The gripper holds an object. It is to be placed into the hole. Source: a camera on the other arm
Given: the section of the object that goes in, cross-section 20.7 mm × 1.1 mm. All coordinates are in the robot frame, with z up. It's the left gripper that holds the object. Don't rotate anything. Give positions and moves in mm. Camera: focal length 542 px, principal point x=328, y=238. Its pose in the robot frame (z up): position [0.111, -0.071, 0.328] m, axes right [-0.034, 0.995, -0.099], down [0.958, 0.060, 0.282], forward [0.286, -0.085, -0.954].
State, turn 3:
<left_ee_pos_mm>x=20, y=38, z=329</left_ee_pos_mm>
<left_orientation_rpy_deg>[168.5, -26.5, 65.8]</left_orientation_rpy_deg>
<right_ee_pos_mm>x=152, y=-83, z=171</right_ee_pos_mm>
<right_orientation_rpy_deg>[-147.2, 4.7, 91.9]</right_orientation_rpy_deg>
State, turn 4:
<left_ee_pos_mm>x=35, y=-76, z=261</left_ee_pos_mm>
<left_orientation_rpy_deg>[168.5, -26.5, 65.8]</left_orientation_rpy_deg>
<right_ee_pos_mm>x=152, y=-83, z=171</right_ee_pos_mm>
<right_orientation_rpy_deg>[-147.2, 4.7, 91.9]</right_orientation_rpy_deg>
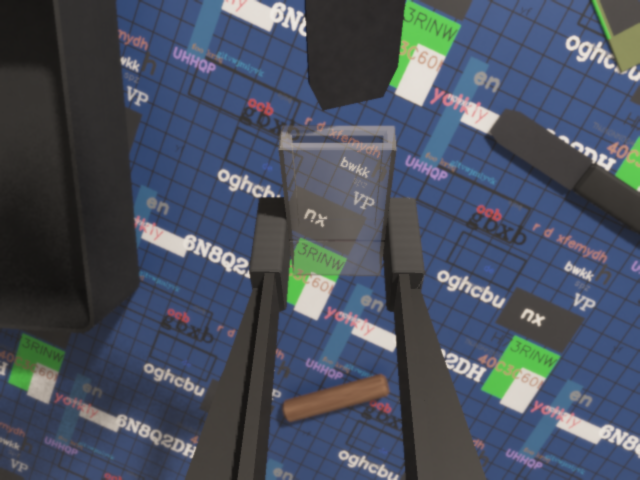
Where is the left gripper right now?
x=35, y=-76, z=261

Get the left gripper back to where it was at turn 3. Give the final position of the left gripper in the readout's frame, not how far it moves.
x=20, y=38, z=329

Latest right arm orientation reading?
[-147.2, 4.7, 91.9]

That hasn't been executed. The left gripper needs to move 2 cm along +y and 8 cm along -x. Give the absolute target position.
x=-45, y=-56, z=261

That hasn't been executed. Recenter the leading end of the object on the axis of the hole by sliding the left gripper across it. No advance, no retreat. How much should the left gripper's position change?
x=2, y=-3, z=3
